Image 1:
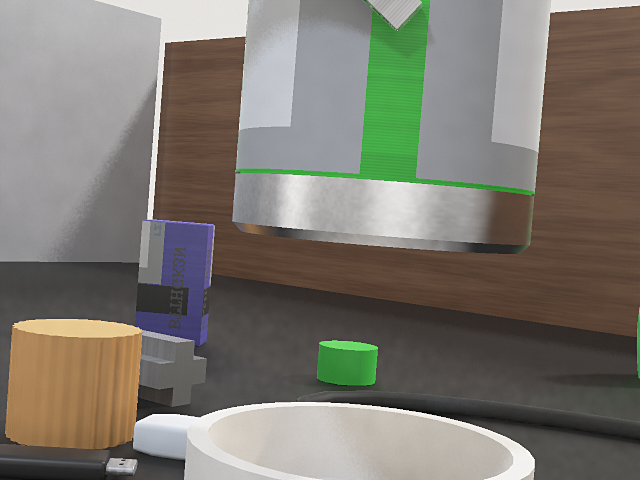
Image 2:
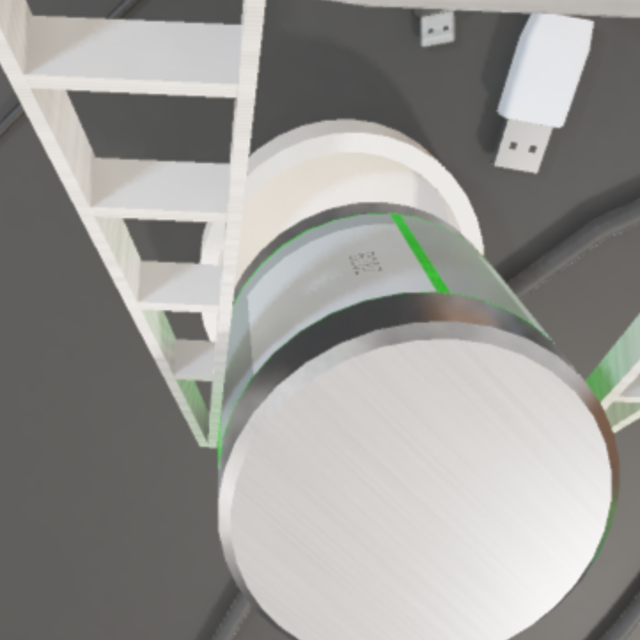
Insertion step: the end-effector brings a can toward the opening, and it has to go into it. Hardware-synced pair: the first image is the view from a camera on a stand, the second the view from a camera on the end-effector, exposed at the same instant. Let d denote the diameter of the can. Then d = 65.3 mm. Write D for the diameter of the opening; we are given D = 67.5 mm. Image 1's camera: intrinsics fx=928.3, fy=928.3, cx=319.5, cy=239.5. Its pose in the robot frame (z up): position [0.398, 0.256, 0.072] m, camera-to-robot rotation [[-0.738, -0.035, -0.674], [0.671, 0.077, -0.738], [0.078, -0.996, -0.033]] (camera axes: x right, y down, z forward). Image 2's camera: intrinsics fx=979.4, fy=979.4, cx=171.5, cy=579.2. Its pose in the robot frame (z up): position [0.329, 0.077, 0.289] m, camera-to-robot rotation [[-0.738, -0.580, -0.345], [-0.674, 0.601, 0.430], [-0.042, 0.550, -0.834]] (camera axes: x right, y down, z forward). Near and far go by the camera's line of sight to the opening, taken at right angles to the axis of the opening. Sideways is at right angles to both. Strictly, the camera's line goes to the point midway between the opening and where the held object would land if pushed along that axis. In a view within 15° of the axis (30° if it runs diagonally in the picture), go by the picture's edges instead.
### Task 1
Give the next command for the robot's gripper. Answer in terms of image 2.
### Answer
It's lined up and straight, so slide it straight in.
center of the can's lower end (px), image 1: [379, 241]
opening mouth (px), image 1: [359, 440]
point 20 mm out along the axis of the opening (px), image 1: [366, 351]
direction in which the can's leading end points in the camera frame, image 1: [-0.08, 1.00, 0.03]
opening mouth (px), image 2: [339, 285]
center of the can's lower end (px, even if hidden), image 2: [358, 345]
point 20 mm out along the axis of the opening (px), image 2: [347, 309]
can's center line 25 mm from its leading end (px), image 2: [372, 386]
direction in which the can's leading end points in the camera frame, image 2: [0.04, -0.55, 0.83]
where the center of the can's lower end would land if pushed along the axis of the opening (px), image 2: [339, 288]
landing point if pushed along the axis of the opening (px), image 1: [363, 440]
